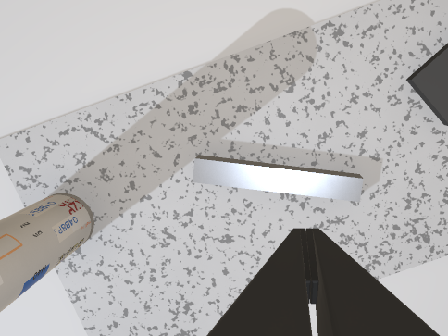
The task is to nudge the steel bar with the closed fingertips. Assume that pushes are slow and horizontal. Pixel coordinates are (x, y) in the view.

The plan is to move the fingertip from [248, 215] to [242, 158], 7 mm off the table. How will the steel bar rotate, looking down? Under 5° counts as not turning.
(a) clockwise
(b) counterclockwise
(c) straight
a
